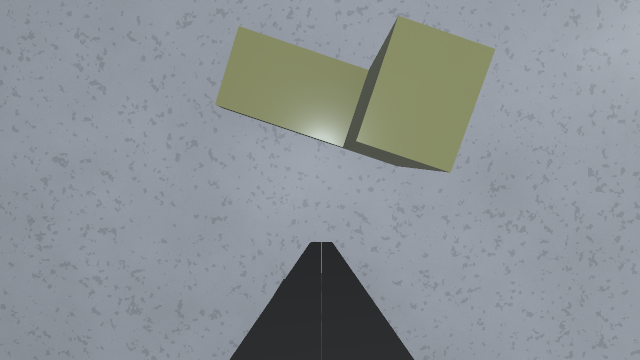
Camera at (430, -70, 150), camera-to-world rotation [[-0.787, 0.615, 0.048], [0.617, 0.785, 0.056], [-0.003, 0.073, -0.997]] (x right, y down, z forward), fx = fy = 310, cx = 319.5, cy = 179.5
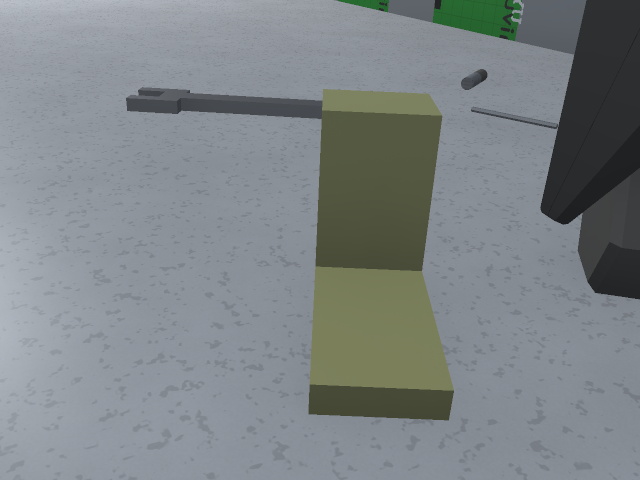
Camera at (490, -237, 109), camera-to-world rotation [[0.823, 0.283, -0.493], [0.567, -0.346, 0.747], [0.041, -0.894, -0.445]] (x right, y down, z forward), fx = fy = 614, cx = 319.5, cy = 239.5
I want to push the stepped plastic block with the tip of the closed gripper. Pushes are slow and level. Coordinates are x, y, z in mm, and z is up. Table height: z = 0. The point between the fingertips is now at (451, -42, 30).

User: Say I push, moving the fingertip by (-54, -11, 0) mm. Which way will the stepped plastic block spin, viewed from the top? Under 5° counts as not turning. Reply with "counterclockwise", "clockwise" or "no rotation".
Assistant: counterclockwise

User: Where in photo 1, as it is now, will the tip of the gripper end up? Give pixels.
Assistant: (413, 140)

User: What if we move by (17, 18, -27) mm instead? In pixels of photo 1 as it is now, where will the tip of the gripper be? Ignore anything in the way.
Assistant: (316, 279)

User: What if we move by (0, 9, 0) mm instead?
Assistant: (334, 263)

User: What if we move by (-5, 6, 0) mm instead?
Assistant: (340, 250)

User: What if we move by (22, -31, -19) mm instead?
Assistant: (242, 209)

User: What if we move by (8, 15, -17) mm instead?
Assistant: (328, 271)
